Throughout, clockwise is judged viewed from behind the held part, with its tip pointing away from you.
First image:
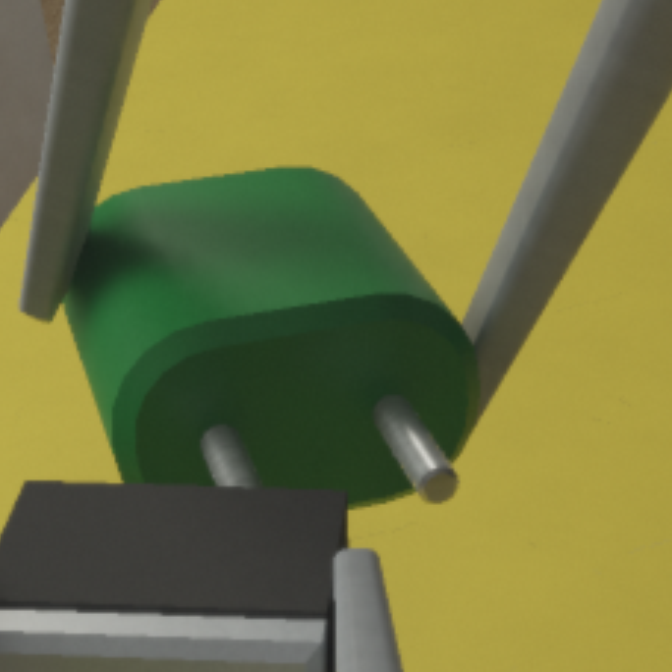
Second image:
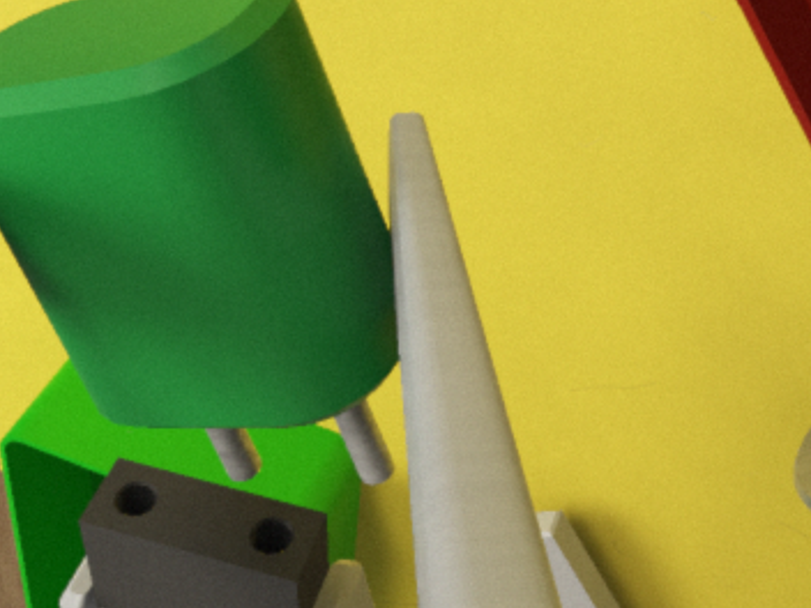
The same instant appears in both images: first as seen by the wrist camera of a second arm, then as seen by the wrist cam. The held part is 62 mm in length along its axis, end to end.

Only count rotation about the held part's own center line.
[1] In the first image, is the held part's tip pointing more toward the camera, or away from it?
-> toward
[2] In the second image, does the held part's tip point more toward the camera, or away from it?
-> away
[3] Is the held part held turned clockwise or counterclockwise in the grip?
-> clockwise
